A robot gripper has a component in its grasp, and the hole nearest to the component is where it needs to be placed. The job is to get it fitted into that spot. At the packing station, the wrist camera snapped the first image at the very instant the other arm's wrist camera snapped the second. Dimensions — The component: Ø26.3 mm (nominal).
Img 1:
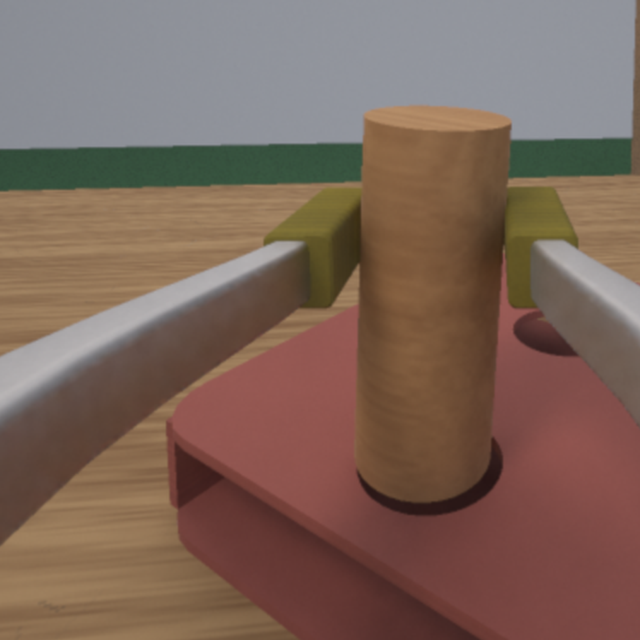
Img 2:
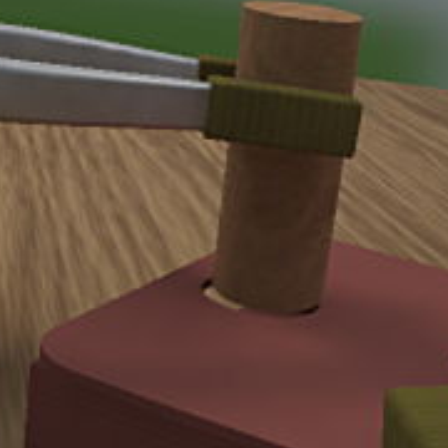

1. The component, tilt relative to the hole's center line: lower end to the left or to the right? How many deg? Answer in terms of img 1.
left, 3°
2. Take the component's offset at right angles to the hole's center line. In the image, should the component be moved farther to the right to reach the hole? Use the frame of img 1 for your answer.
Yes
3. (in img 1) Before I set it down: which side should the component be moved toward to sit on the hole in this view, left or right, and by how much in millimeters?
Right, 1.5 millimeters
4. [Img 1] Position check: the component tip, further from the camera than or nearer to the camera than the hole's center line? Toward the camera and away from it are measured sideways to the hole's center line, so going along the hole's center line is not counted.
further
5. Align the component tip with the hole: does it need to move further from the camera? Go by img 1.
no
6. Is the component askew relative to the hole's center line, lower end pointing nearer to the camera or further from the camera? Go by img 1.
further
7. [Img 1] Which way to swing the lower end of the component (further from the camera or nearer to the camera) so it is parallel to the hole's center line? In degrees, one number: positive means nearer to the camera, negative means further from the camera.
+3
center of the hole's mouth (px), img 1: (430, 459)
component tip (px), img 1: (423, 448)
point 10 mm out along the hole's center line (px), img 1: (430, 409)
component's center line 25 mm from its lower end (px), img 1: (428, 328)
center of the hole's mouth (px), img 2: (261, 294)
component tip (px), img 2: (267, 288)
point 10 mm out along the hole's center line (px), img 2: (267, 254)
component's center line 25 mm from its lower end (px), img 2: (281, 187)
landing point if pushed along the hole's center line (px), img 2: (267, 292)
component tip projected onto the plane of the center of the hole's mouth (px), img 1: (423, 453)
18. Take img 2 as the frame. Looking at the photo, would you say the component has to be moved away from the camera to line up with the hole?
No
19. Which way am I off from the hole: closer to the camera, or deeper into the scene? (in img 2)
Deeper into the scene.
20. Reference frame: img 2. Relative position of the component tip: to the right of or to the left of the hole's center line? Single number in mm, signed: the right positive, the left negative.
+1.3
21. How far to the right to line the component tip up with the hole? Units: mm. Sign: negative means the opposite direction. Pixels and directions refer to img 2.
-1.3
